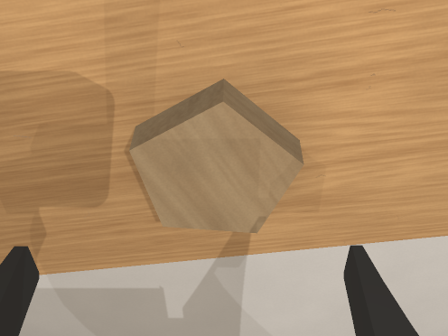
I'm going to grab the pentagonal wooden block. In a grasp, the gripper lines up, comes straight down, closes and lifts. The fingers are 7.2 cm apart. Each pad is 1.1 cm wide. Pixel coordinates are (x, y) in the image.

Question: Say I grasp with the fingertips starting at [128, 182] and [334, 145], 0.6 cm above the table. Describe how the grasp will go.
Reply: It's held firmly, and lifts cleanly.
